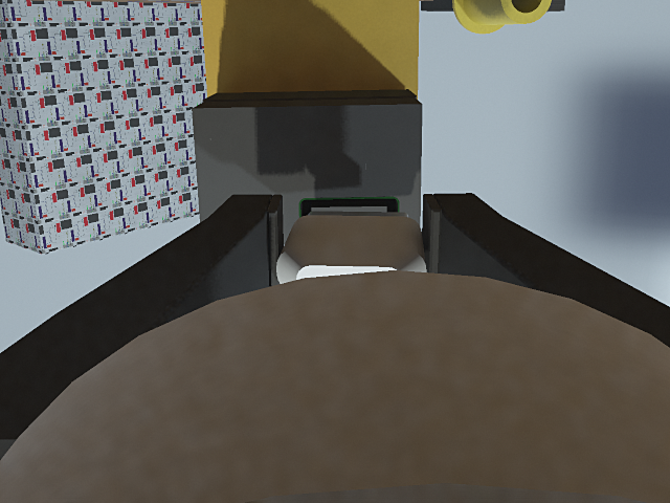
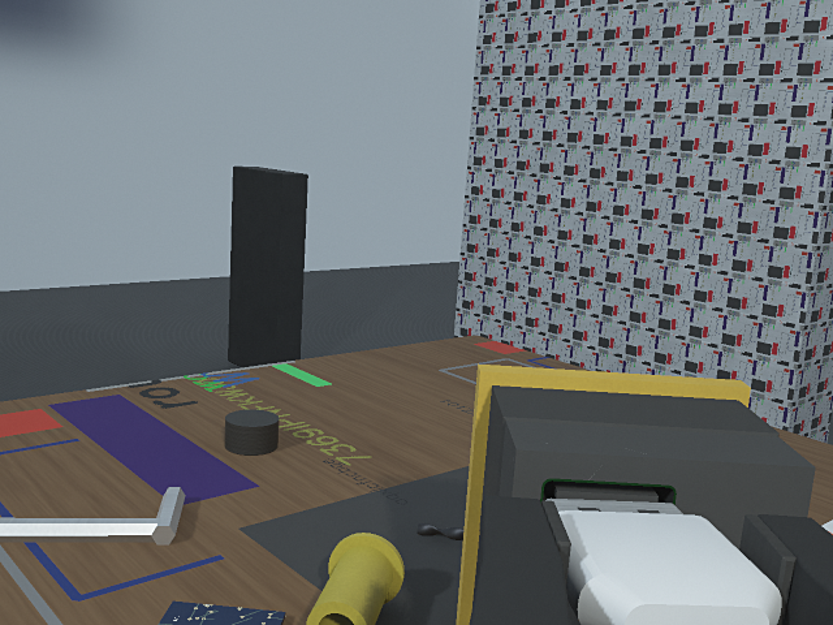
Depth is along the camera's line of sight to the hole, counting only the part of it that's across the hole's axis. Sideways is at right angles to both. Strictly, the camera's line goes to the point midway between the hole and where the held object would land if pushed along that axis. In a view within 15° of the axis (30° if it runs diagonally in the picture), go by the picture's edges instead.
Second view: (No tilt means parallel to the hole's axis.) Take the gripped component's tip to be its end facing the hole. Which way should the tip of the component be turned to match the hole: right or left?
Right

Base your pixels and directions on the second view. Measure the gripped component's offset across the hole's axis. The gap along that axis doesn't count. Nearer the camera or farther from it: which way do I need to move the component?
Farther from it.

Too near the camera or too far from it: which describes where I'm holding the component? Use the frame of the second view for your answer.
Too near the camera.

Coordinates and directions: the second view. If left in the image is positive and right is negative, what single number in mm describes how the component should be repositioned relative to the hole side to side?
-1.4 mm

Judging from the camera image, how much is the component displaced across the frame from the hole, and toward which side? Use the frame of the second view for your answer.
1.4 mm toward the left
